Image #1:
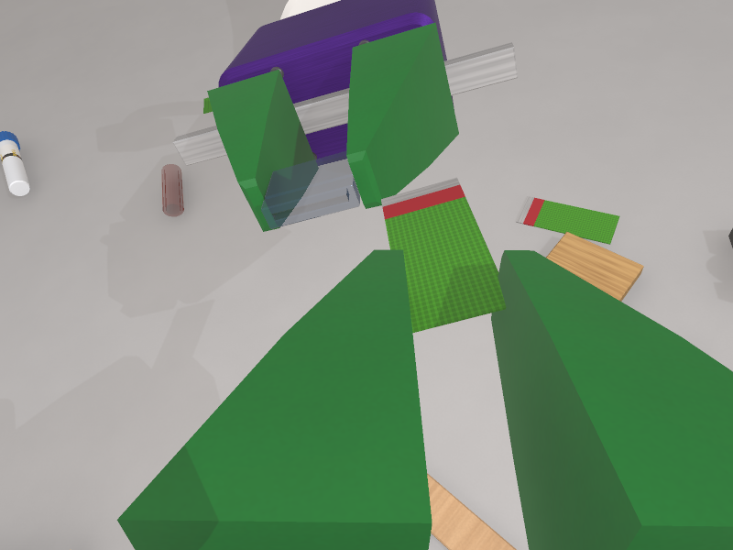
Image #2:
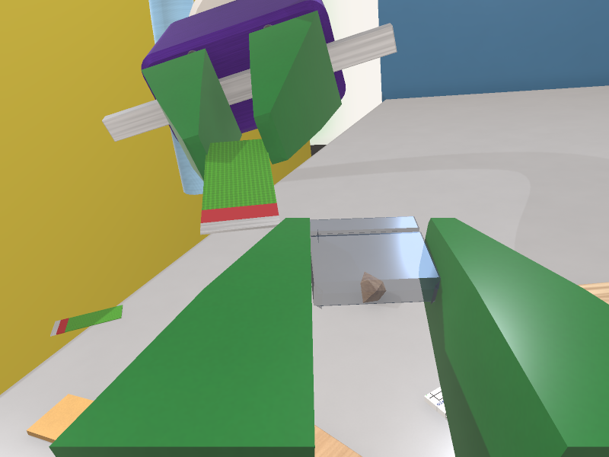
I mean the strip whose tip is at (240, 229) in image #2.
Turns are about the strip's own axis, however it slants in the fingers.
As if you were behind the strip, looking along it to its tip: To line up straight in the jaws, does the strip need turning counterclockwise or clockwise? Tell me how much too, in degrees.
clockwise, 16°
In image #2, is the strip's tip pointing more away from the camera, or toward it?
toward
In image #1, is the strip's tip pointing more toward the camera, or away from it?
away
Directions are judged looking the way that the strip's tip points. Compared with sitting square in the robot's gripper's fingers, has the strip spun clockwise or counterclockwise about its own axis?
counterclockwise
